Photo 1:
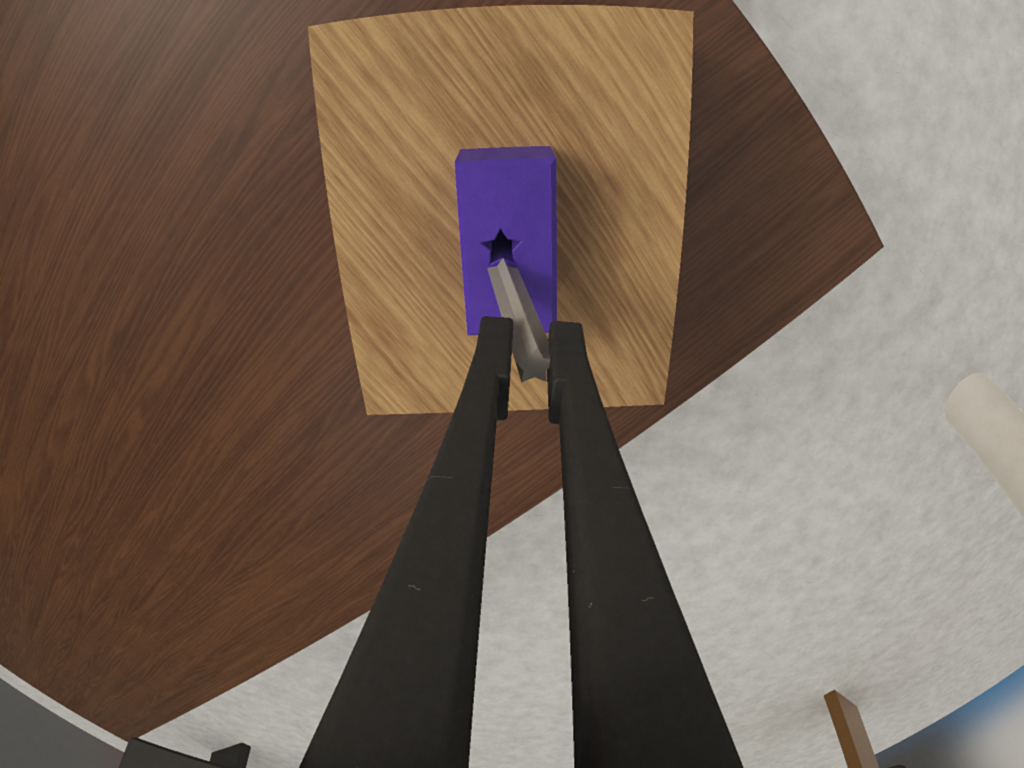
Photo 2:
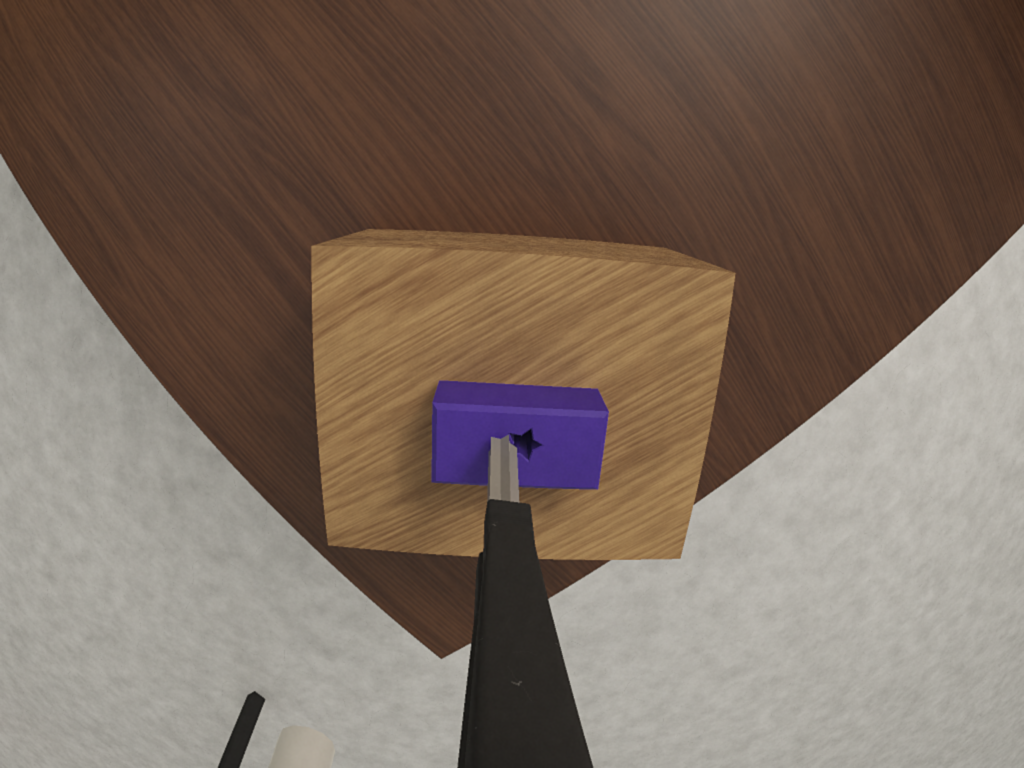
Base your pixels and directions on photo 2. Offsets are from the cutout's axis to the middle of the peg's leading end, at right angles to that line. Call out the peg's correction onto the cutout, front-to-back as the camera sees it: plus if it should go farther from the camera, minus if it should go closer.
+1.1 mm
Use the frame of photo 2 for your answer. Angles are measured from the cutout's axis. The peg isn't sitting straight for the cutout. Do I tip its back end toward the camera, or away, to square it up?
Toward
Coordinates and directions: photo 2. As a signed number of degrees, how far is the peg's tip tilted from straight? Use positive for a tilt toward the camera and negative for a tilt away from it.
+8°
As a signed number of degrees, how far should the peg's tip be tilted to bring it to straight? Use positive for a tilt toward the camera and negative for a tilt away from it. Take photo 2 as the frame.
-8°
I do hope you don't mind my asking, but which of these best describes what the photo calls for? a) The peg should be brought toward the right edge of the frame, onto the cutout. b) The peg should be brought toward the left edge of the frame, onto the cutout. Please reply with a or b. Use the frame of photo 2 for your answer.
a
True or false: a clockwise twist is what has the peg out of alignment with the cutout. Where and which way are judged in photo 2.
True
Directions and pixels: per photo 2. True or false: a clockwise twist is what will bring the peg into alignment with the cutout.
False
